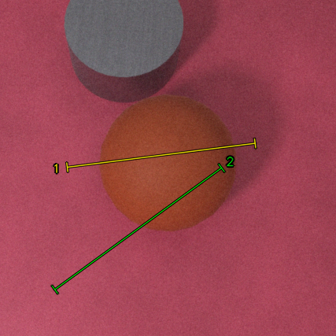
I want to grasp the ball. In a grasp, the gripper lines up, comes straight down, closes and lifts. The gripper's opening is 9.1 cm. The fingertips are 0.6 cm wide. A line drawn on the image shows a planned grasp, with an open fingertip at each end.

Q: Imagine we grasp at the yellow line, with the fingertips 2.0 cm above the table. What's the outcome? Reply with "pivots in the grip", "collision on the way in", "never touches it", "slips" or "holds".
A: holds
